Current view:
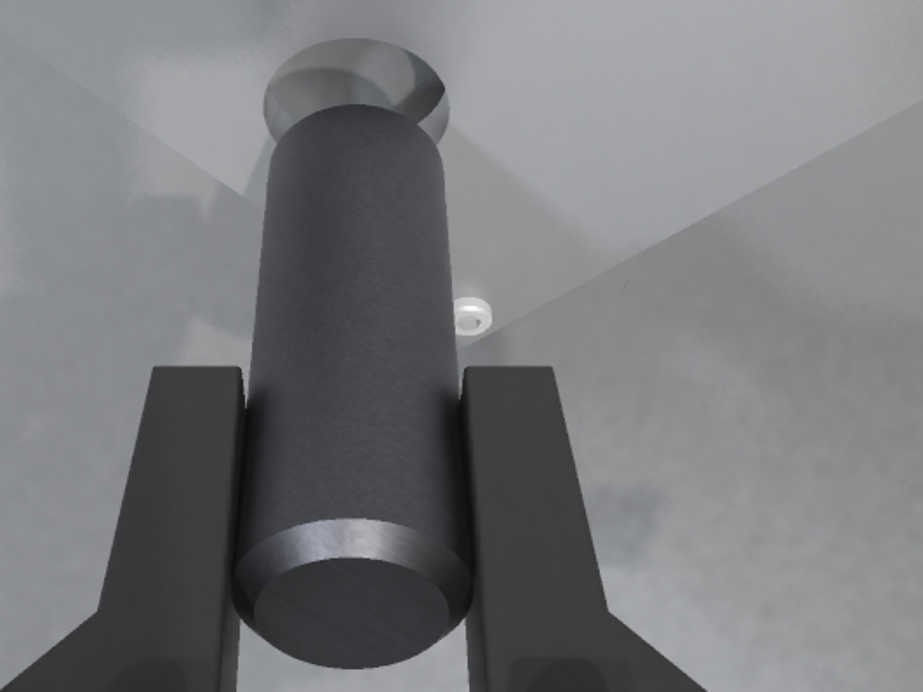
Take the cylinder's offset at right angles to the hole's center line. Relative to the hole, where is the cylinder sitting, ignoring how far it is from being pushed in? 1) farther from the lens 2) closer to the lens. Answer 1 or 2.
1
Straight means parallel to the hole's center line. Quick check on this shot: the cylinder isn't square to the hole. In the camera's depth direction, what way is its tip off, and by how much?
Away from the camera, 8°
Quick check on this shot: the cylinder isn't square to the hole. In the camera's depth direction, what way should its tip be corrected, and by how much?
Toward the camera, 8°
